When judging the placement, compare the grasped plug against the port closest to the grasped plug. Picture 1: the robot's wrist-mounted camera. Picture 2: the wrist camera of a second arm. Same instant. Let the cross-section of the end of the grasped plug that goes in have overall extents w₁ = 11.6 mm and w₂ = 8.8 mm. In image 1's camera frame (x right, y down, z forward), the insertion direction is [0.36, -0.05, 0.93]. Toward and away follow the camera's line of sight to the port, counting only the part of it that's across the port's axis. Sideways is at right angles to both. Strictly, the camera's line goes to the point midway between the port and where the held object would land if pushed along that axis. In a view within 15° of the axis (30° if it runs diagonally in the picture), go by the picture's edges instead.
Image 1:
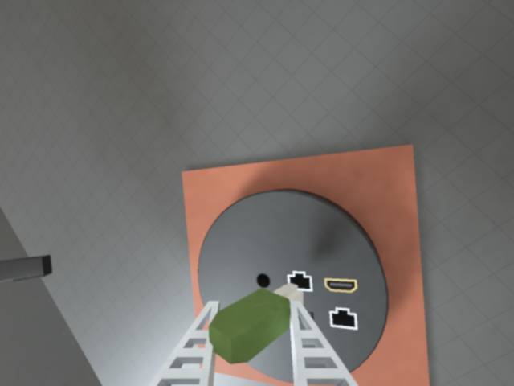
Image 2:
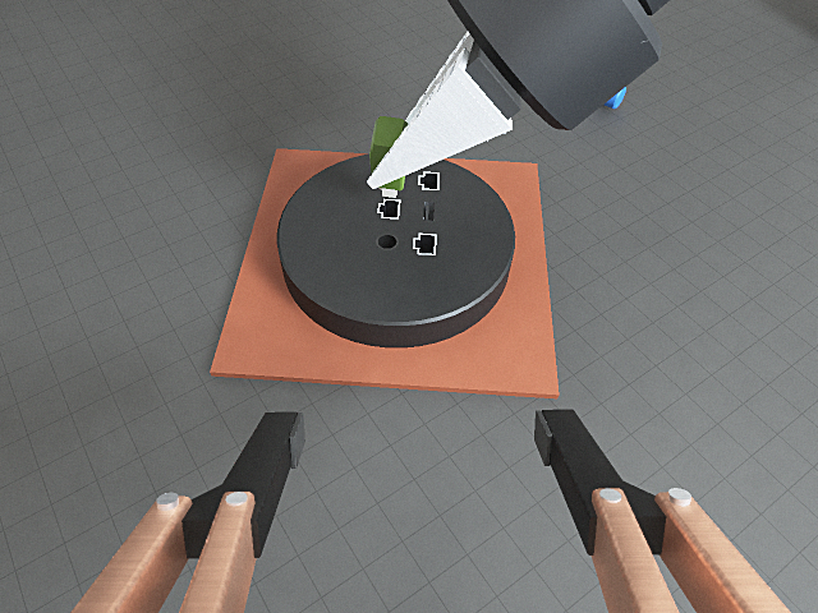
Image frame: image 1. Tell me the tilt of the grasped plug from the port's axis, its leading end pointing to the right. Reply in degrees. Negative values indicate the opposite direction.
18
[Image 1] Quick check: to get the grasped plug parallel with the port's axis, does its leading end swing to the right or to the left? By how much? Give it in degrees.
left, 18°
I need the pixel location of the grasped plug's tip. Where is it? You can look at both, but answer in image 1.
(293, 294)
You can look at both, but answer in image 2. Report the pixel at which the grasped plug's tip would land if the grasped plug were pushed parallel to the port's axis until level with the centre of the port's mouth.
(391, 209)
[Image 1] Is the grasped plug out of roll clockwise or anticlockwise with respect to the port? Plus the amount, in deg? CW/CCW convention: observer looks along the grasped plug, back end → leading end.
clockwise, 5°
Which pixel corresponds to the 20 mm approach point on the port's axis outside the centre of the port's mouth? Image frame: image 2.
(390, 177)
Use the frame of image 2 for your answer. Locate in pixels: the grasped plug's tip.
(391, 186)
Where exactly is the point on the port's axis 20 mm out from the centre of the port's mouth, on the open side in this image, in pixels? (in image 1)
(291, 298)
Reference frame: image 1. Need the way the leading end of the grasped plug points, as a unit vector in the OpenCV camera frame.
[0.68, -0.09, 0.73]
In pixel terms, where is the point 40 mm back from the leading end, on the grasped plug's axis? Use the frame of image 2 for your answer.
(389, 142)
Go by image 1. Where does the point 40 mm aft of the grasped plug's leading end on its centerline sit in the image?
(235, 333)
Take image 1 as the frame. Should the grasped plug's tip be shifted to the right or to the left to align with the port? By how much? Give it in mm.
0.0 mm
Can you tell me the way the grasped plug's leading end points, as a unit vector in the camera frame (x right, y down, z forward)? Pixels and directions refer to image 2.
[-0.01, 0.26, 0.97]
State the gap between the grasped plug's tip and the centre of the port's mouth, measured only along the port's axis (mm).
14.8 mm
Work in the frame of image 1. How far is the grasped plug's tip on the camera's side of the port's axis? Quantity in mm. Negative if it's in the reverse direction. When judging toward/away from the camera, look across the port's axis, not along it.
-0.1
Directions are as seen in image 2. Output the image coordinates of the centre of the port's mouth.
(391, 208)
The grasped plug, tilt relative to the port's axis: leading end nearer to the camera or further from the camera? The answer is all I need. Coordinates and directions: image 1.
nearer
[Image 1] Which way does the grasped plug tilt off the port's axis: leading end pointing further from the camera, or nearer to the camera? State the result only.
nearer
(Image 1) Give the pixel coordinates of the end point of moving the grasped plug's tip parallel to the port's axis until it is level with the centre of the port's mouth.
(299, 283)
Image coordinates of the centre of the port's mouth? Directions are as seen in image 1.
(299, 282)
